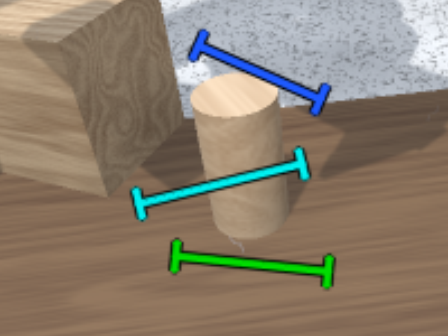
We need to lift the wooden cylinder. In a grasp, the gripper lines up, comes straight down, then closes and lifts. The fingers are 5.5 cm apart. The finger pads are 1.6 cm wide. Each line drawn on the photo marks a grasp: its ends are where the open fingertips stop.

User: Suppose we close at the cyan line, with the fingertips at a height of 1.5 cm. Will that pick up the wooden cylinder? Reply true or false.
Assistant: true
